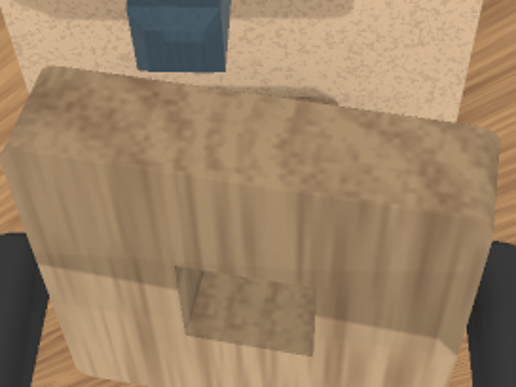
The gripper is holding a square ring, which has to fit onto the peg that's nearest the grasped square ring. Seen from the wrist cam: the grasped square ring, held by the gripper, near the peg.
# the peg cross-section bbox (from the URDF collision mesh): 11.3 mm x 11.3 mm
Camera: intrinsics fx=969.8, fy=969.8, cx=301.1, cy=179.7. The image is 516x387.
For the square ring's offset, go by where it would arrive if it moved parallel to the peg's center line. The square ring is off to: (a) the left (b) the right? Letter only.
b

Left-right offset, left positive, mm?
-12 mm

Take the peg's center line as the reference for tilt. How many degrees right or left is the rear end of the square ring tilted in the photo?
10° left.

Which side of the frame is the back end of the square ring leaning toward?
Left
